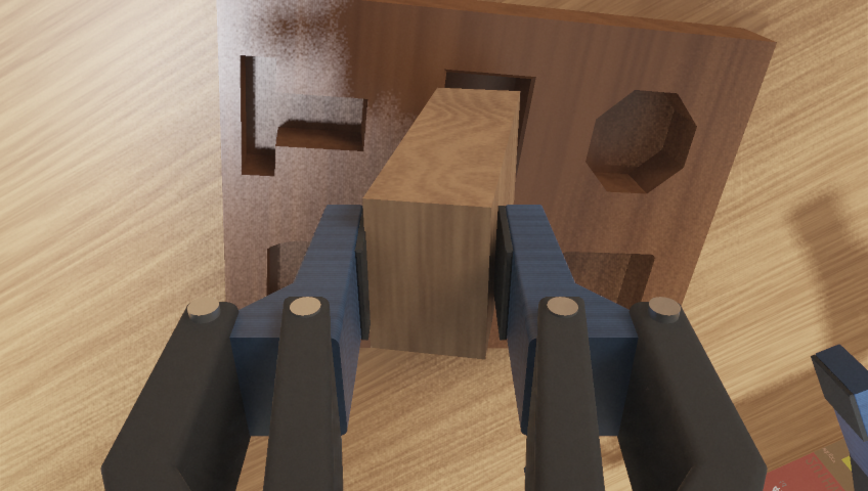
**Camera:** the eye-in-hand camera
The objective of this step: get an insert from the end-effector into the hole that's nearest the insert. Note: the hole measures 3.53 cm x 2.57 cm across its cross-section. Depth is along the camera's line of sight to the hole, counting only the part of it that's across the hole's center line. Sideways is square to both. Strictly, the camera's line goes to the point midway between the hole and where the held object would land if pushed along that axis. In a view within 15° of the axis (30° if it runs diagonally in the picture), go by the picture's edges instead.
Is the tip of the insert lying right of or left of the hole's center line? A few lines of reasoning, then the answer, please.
Tip at (476, 145), hole at (480, 133)
Gap along the axis ≈ 11.5 mm
Pushed straight in, it lands at (469, 131)
Its miss has a component of 9.1 px left
Scale that way ≈ 3.32 px/mm
Offset = 9.1 / 3.32 = 2.7 mm
Final answer: left

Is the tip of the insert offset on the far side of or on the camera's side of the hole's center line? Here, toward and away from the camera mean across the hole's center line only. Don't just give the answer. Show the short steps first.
Tip at (476, 145), hole at (480, 133)
Gap along the axis ≈ 11.5 mm
Pushed straight in, it lands at (469, 131)
Its miss has a component of 7.5 px towards the camera
Scale that way ≈ 3.02 px/mm
Offset = 7.5 / 3.02 = 2.5 mm
Final answer: camera's side

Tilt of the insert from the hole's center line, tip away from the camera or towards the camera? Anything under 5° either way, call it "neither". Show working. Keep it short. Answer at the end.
Tip at (476, 145)
50 mm back along its center line: (450, 217)
If it were straight, that would be at (521, 228)
The difference has a component of 37.1 px towards the camera
At about 3.8 px/mm, that's 37.1 / 3.8 = 9.8 mm
Its back end leans asin(9.8 / 50) = 11° that way, so its tip points away from the camera
Final answer: away

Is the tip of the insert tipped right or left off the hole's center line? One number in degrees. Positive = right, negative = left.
+15

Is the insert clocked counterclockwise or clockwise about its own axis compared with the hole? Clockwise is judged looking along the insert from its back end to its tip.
counterclockwise

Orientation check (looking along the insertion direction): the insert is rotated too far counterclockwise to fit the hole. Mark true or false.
True
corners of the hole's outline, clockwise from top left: (447, 72), (532, 79), (511, 188), (432, 184)
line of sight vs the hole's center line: 24°
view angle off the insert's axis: 20°
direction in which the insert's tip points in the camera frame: [0.17, -0.45, 0.87]
